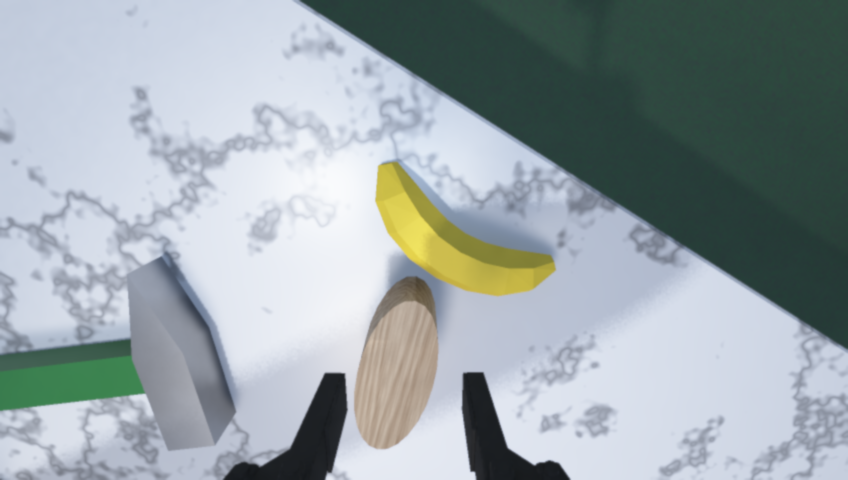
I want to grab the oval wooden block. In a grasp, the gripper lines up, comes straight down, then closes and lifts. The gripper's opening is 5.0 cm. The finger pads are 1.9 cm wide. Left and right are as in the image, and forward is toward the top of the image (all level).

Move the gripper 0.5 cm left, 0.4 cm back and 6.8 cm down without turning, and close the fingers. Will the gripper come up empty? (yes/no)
no

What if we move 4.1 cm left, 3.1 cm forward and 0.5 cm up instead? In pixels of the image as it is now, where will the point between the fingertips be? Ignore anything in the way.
[300, 333]

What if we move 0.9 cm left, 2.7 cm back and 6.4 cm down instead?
[394, 361]

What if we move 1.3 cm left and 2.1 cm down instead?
[378, 363]

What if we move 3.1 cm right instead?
[476, 391]
